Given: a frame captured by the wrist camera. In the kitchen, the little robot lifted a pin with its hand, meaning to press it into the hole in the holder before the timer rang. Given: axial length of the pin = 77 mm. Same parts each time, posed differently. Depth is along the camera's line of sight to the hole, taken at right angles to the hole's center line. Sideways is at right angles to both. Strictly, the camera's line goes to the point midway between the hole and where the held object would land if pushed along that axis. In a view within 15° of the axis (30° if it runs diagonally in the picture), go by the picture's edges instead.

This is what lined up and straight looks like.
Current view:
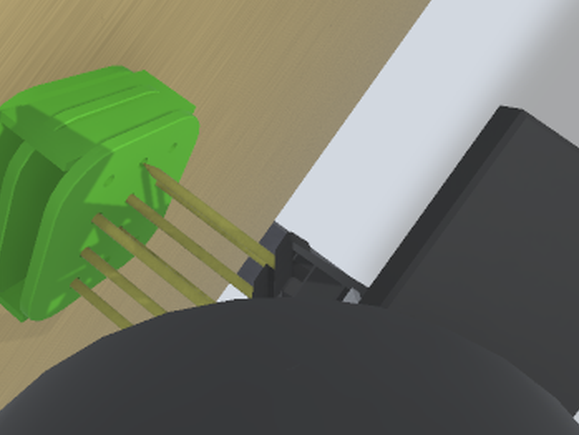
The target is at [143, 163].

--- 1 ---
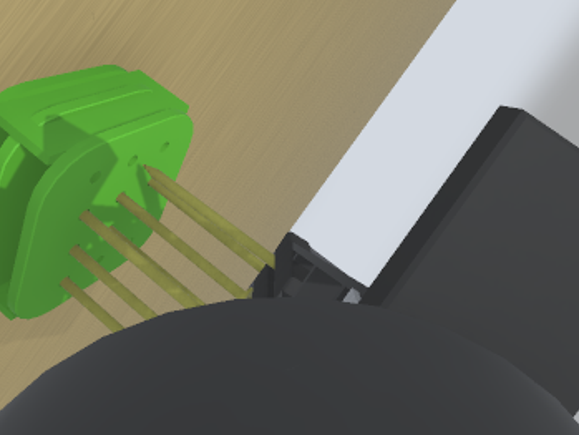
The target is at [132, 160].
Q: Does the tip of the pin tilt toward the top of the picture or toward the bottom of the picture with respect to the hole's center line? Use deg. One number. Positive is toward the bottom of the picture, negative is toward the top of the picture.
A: 1
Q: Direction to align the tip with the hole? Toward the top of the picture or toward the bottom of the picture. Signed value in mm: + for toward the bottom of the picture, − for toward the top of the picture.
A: 1.0
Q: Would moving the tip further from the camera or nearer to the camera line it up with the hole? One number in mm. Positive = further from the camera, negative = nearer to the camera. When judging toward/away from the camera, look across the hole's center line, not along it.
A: -1.7
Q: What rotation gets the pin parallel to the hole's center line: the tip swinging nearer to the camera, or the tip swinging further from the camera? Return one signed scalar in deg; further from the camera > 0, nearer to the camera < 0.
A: 2

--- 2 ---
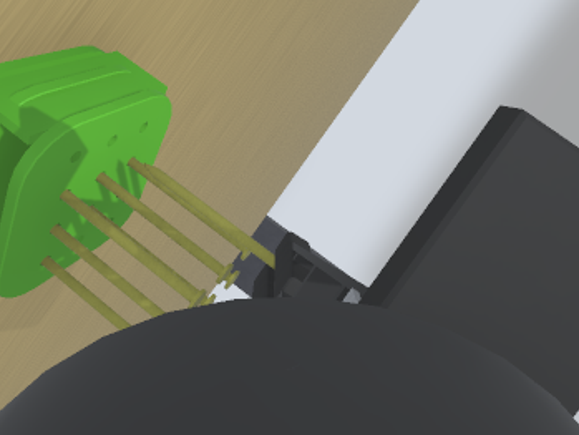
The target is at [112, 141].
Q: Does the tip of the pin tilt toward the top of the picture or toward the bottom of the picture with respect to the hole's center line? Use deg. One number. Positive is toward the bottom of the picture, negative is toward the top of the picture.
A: 0
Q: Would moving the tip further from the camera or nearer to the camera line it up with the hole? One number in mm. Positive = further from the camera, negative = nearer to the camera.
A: -1.0
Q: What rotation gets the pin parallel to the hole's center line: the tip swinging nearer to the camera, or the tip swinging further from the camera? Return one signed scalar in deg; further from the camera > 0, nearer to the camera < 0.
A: 0

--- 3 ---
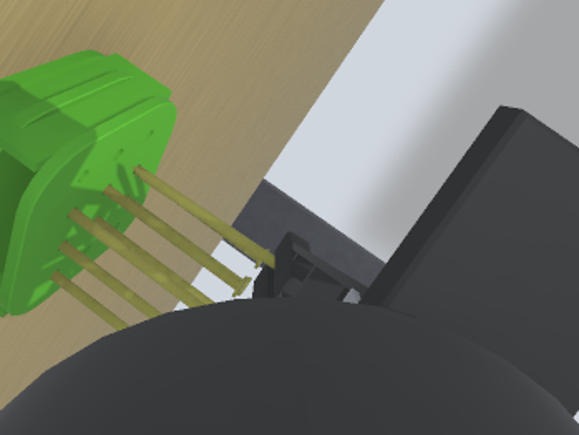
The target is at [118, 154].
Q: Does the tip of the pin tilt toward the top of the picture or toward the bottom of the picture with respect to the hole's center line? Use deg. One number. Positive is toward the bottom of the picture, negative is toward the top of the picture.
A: 2
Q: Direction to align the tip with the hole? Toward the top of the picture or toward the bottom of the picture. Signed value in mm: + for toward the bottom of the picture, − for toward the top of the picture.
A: -0.6
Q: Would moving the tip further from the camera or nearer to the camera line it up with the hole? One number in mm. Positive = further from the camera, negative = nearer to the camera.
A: 1.8
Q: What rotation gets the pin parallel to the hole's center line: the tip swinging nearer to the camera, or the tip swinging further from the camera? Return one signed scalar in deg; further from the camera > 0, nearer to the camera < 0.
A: 5

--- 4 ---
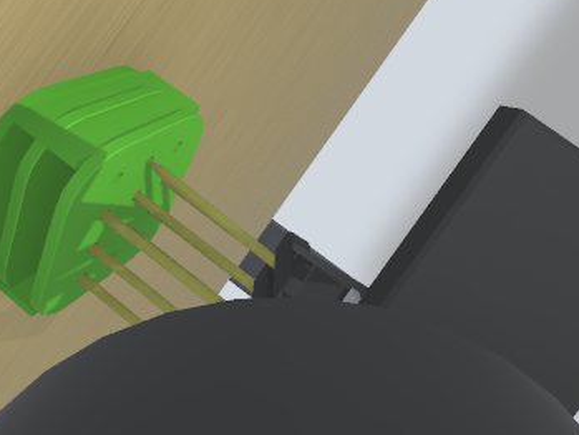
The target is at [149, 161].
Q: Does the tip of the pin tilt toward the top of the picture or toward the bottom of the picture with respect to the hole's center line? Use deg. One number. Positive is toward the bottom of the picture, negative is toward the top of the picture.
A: -2
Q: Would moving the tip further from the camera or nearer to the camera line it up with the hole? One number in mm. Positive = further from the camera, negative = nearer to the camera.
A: 2.4
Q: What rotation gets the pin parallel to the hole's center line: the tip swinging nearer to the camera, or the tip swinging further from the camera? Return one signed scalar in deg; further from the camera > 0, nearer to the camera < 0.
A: -3

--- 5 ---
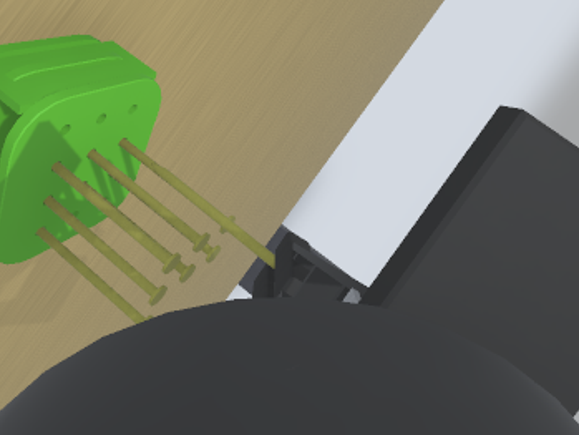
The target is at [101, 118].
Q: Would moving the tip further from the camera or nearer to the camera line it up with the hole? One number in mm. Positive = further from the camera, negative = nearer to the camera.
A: 3.4
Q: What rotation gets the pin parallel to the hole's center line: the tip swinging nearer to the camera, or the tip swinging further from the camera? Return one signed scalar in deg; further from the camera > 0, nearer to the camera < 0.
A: -2

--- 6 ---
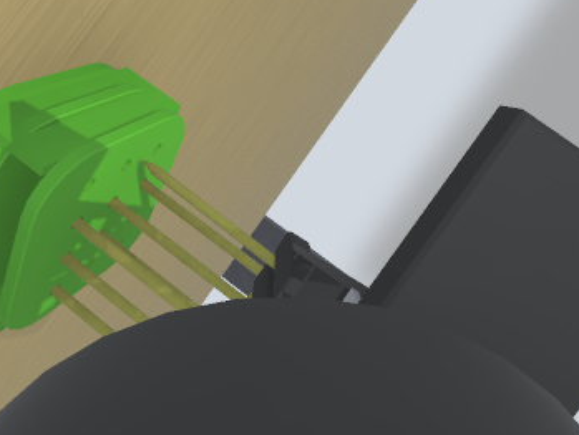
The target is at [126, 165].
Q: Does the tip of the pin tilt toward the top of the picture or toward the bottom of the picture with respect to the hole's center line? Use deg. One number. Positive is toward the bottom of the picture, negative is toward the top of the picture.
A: -1
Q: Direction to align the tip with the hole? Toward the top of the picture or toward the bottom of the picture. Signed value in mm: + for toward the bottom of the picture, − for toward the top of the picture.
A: 4.0
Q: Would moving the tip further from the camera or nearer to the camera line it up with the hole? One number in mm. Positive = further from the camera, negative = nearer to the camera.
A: -4.0
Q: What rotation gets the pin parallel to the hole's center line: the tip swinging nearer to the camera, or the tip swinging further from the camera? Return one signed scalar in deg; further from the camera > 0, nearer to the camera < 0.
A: 2

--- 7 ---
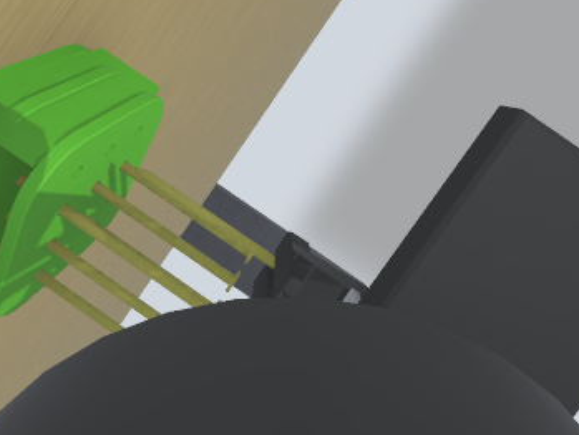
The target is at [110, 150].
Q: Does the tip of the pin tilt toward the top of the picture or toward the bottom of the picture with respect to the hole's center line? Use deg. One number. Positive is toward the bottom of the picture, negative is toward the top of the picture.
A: 0
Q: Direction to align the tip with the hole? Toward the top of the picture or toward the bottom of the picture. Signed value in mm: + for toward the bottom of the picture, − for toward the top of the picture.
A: -0.1
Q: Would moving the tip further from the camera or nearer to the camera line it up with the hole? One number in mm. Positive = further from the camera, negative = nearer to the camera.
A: -0.2
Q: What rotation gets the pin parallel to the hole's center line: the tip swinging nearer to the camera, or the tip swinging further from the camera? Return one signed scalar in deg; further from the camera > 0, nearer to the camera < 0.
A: 0
